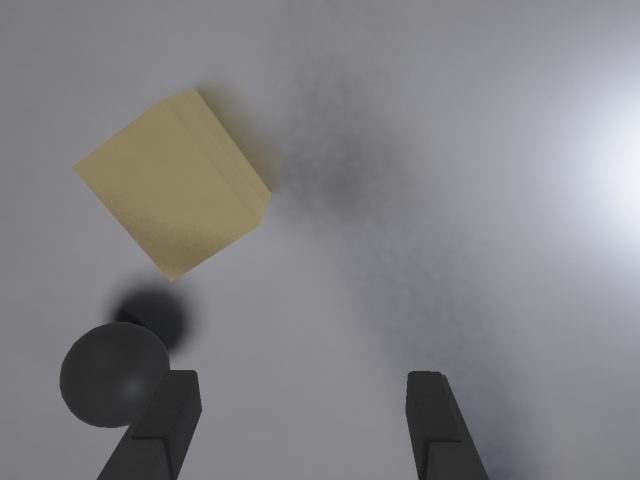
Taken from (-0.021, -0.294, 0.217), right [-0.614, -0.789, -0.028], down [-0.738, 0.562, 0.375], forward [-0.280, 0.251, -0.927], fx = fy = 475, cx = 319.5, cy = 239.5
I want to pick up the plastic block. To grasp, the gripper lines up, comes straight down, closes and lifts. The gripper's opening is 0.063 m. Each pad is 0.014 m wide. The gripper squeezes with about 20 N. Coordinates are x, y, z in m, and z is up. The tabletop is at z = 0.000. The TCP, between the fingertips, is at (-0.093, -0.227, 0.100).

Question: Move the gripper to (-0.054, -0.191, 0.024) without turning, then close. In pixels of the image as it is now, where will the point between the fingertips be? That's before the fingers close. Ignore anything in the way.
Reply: (197, 261)

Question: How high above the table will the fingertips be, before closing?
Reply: 0.024 m

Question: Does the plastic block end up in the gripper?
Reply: No

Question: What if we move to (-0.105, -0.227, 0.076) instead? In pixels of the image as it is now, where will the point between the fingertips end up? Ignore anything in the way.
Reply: (328, 368)

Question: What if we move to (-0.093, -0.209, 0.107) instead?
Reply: (254, 437)

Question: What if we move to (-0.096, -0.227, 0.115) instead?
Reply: (306, 435)

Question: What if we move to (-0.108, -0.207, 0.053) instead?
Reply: (295, 361)
